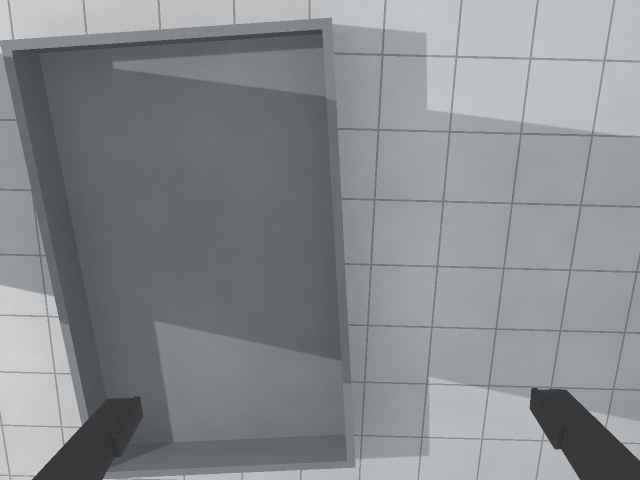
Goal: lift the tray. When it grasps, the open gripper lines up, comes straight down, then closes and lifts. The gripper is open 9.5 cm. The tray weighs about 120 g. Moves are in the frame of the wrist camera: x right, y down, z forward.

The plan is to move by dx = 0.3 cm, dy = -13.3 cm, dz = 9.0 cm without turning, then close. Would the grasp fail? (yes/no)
yes
